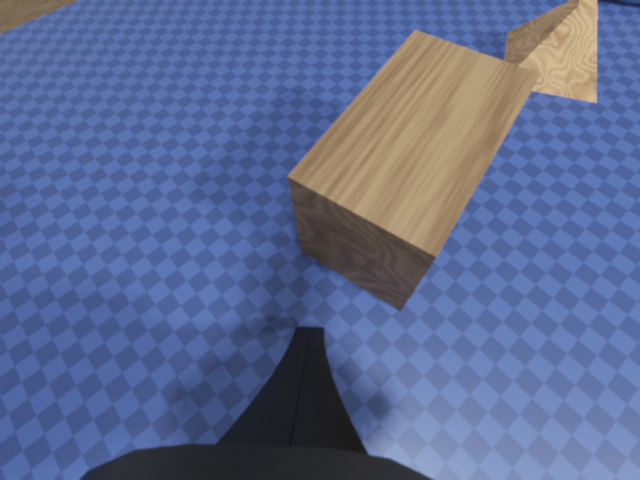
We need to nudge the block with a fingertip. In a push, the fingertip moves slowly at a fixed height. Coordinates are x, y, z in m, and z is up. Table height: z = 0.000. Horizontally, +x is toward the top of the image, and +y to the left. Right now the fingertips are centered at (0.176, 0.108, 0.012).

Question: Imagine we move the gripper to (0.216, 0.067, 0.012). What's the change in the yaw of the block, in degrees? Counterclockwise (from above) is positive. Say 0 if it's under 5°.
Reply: 11
